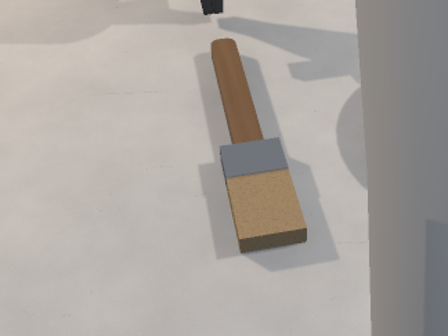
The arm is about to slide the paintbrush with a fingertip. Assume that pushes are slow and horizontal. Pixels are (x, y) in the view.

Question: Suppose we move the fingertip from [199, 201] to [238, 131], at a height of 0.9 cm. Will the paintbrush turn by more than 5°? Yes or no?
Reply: No
